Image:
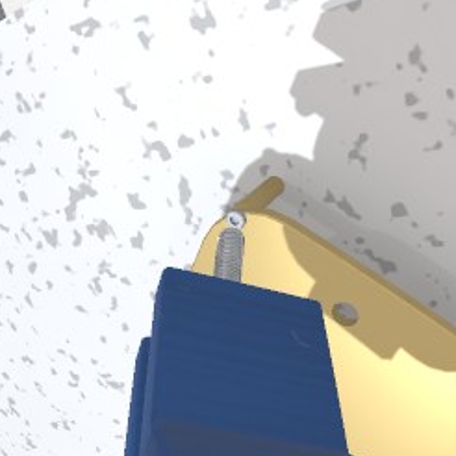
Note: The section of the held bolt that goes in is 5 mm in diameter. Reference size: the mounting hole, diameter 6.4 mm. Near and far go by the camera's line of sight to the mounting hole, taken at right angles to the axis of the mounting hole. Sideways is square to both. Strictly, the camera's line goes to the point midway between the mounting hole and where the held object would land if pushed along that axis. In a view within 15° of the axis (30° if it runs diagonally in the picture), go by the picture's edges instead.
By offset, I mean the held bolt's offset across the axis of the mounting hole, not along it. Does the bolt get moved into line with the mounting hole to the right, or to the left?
right
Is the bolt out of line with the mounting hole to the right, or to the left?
left
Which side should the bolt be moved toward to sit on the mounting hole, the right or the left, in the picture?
right
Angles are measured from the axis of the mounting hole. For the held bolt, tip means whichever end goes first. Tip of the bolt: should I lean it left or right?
Right.
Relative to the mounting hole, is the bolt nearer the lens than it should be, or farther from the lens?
Nearer
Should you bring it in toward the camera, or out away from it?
Out away from it
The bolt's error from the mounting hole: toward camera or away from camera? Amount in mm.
Toward camera, 12.5 mm.
